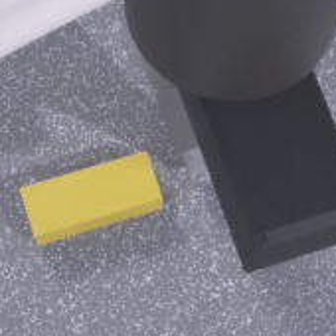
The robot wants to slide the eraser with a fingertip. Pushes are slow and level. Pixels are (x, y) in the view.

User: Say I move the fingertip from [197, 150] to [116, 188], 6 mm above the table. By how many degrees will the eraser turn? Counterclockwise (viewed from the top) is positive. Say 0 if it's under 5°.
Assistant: 0
